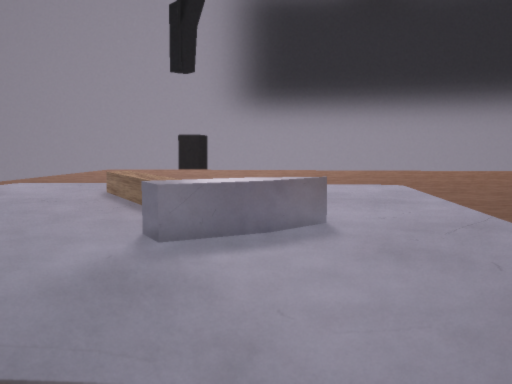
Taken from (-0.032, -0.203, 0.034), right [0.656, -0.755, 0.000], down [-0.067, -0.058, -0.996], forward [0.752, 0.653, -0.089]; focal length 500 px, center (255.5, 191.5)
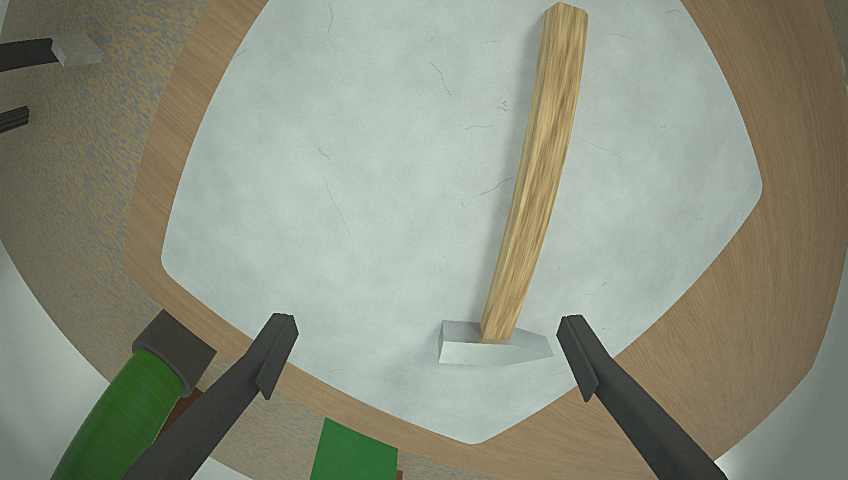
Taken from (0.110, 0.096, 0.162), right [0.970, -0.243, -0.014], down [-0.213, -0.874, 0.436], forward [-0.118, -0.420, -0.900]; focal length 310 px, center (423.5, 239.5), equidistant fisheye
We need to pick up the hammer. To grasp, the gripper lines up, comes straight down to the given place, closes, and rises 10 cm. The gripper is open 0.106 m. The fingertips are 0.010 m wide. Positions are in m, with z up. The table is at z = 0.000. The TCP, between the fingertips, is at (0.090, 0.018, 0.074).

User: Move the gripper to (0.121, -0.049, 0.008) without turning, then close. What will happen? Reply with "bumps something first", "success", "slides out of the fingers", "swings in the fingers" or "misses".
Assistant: success

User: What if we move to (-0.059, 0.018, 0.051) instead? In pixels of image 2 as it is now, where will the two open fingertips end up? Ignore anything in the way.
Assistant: (148, 318) and (263, 340)

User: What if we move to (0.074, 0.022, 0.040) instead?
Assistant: (289, 277) and (504, 279)

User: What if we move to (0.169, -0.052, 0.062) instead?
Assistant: (504, 380) and (660, 357)
